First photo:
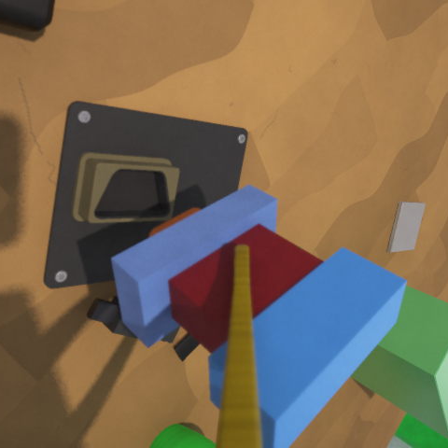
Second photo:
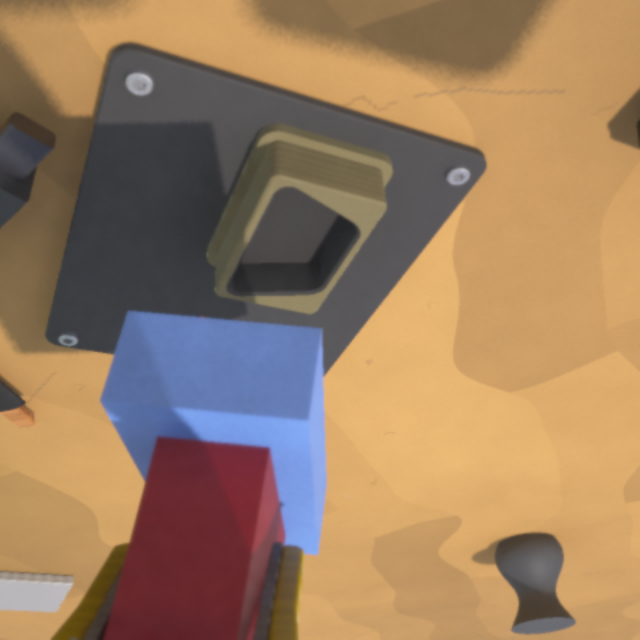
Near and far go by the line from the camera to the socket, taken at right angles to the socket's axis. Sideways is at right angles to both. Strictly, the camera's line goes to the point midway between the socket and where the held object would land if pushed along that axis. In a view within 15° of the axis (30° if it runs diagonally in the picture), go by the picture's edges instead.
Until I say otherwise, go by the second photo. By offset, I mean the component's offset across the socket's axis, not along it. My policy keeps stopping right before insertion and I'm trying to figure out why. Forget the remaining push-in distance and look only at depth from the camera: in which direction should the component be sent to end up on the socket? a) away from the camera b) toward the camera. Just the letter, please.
a
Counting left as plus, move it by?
-8.3 mm
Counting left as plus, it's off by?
8.3 mm
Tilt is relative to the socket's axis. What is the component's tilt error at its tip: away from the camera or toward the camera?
The tip is off by 2° toward the camera.
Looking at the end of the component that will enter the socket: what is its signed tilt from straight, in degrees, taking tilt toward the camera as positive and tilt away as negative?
2°
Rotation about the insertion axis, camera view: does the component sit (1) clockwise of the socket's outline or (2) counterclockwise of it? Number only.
2
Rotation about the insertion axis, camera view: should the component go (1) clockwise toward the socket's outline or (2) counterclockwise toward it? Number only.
1
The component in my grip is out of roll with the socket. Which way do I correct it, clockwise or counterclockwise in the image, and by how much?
Clockwise, by 23°.
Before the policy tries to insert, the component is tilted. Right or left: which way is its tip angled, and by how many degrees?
Right, 10 degrees
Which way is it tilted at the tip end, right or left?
right
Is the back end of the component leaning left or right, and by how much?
Left, 10°
